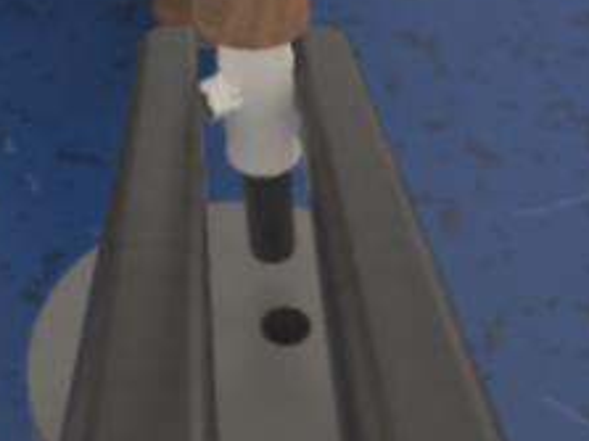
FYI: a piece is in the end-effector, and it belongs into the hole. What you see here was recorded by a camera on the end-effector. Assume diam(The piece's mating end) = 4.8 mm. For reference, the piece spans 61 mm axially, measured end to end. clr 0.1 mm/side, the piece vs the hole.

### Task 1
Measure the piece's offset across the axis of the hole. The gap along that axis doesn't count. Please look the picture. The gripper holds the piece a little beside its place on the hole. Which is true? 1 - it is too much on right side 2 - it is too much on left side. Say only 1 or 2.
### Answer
2

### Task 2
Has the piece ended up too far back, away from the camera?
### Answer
Yes

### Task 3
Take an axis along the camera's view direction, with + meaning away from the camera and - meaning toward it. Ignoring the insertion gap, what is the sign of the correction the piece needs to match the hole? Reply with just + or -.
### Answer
-

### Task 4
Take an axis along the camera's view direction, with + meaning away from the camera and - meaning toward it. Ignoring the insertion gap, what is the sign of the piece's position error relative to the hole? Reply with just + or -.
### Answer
+

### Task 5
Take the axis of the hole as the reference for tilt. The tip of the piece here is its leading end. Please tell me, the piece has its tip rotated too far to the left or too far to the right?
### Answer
Too far to the right.

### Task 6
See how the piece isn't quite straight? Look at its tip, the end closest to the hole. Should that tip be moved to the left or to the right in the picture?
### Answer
Left

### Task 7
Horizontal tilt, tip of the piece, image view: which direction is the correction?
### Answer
Left
